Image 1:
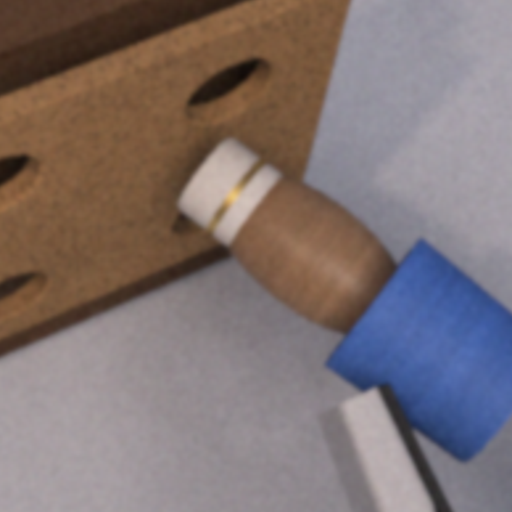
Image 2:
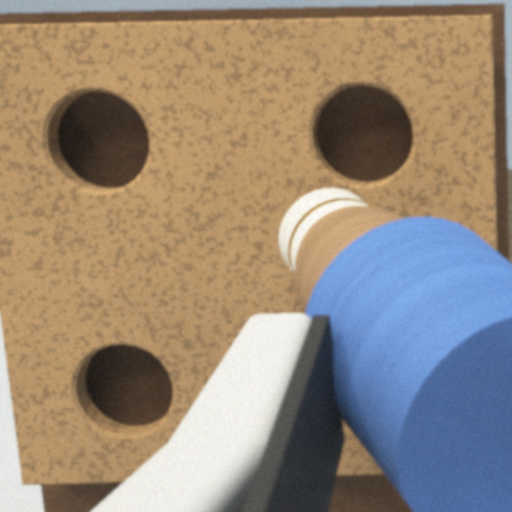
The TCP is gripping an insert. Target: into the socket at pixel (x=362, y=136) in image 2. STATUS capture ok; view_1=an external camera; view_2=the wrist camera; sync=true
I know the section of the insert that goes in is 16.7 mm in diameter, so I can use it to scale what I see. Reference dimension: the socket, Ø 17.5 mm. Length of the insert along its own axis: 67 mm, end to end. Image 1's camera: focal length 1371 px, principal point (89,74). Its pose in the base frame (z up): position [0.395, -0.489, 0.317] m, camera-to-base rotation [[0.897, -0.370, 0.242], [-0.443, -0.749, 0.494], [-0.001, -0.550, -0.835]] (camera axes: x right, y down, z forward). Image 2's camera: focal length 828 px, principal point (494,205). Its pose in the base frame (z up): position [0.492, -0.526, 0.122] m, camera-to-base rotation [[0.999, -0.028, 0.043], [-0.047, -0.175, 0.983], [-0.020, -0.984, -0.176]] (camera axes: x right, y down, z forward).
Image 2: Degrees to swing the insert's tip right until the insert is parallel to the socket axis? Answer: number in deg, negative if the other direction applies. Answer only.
26
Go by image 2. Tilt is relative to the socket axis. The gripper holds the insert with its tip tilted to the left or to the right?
The tip is tilted to the left.
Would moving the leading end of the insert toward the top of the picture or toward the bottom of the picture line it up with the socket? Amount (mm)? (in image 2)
up, 16.4 mm
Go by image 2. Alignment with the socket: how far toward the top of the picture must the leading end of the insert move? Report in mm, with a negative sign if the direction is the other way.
16.4
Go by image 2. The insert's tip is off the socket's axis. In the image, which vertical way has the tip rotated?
Up
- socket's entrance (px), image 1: (229,93)
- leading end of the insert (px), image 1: (204,171)
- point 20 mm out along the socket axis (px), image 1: (284,182)
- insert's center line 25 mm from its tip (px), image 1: (313,255)
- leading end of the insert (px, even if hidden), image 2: (326,233)
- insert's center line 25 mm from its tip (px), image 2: (376,285)
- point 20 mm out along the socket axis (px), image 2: (344,148)
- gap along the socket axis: 4.7 mm
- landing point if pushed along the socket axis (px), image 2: (331,228)
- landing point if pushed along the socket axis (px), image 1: (192,151)
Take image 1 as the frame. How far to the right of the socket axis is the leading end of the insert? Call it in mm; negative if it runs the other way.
-11.3
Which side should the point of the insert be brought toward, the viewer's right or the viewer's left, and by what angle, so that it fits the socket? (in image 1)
The viewer's right, 22°
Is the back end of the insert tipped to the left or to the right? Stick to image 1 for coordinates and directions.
right
